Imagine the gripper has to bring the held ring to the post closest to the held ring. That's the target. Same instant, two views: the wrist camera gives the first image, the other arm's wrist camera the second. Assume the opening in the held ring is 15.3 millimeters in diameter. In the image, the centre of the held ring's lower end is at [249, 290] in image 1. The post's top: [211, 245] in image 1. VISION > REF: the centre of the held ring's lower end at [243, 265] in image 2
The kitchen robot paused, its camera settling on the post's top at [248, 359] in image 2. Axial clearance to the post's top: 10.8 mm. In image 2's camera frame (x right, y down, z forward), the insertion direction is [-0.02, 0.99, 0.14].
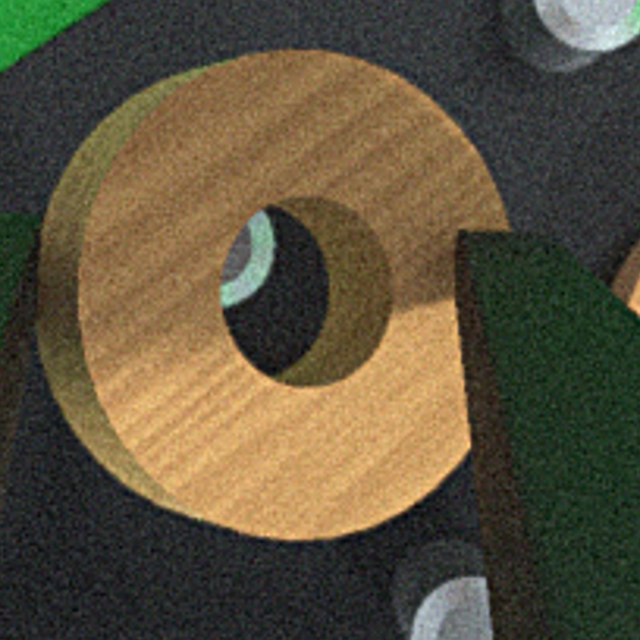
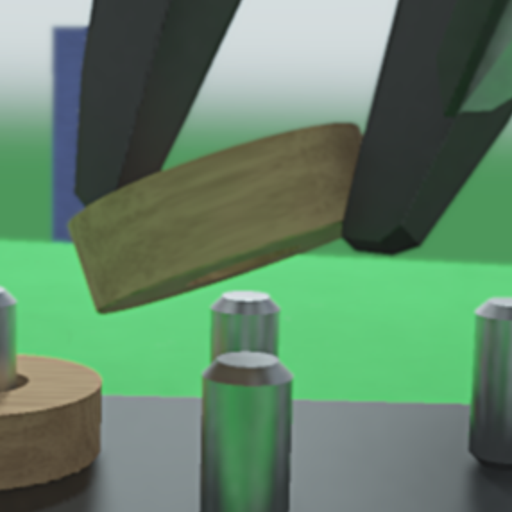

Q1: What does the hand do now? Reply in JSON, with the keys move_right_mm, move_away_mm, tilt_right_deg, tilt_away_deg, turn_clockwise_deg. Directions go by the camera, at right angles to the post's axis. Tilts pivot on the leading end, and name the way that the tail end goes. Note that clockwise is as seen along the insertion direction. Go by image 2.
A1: {"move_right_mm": 0.8, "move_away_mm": -5.0, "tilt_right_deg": 20, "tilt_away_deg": -13, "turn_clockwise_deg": 0}

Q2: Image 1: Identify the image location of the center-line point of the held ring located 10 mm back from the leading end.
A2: [300, 291]

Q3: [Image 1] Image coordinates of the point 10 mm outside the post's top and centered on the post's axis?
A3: [209, 245]

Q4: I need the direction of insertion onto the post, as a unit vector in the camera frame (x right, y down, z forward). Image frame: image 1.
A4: [0.02, 0.09, 1.00]

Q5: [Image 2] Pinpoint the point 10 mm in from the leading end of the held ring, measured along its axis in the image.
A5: [218, 191]

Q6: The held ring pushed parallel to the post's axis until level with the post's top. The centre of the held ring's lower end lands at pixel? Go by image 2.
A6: [241, 349]

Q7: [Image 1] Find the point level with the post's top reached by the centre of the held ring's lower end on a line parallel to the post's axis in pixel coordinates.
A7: [249, 287]

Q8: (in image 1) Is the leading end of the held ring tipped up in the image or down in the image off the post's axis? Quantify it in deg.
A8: Down, 0.8°

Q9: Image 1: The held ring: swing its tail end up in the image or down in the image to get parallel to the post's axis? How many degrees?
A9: Down, 0.8°

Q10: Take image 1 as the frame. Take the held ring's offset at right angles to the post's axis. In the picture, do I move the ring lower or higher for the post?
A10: Move it higher in the picture.

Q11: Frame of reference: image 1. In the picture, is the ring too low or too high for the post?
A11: It's too low in the picture.
